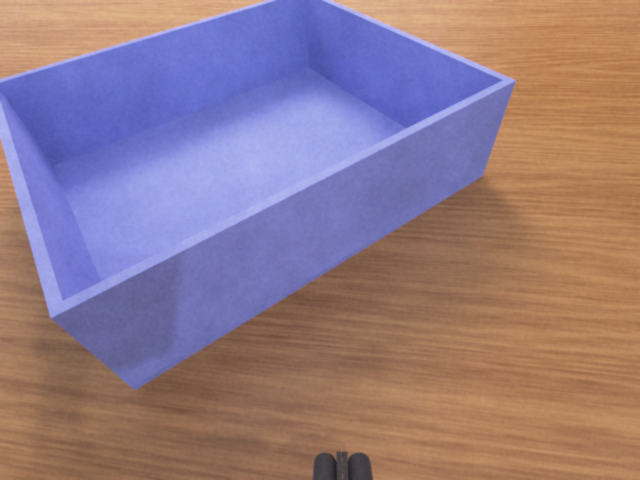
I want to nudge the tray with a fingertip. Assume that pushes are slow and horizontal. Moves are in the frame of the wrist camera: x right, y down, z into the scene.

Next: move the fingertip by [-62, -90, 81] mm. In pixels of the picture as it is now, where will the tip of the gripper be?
[213, 203]

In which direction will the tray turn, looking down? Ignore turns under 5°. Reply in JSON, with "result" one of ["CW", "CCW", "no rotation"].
{"result": "CW"}
